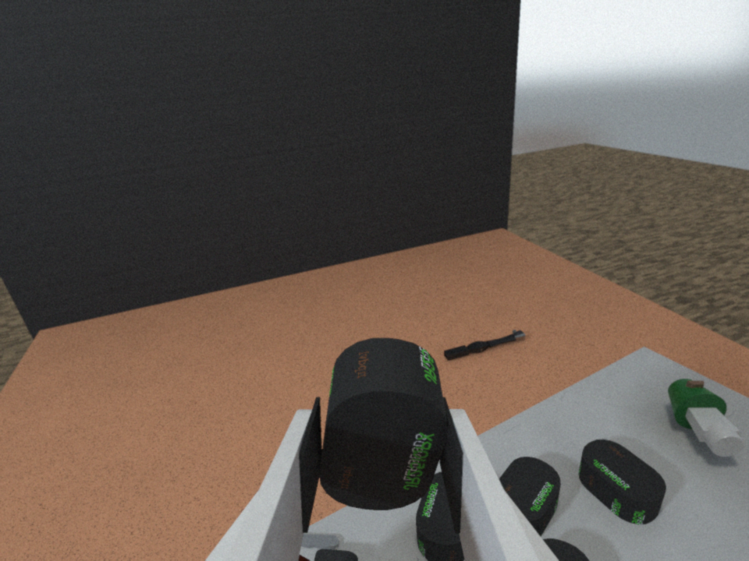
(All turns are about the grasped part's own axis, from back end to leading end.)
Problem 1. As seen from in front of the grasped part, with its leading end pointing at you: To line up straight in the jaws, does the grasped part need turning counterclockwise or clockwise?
clockwise
